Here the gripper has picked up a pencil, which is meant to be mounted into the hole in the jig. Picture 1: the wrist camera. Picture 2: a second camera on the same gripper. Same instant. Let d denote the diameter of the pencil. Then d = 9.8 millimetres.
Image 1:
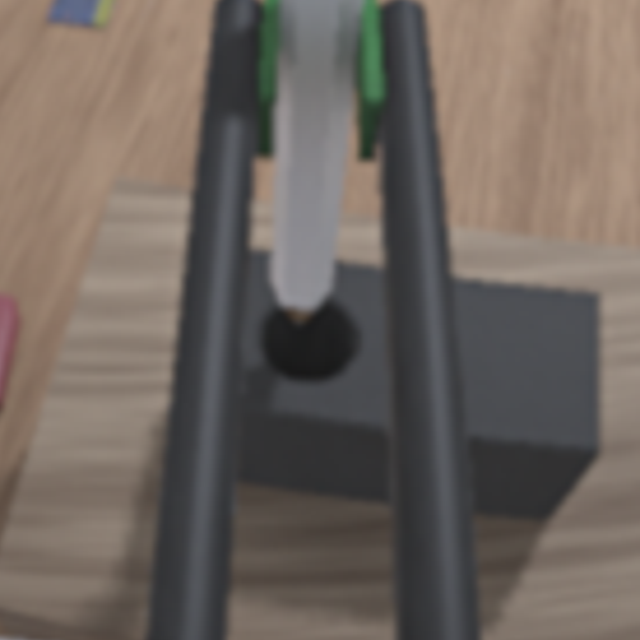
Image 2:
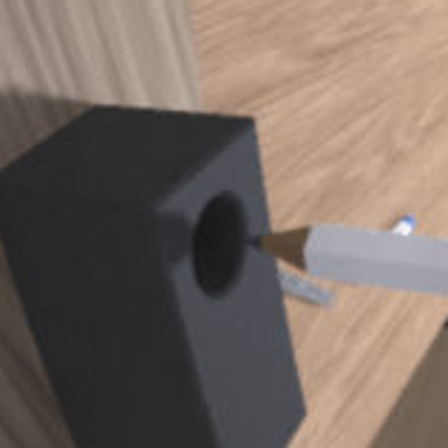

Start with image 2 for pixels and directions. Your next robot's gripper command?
It's lined up and straight, so guide it straight in.
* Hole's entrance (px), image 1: (308, 338)
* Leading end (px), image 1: (298, 322)
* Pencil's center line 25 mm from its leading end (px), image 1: (304, 246)
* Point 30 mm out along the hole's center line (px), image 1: (318, 249)
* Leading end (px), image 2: (248, 240)
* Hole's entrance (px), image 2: (221, 245)
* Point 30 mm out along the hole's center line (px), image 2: (381, 268)
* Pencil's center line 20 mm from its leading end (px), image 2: (355, 255)
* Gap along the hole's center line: 0.60 cm
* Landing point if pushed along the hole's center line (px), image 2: (218, 236)
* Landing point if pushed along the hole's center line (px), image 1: (297, 338)
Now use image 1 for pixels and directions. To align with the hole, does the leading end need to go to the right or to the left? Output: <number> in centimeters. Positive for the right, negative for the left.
0.20
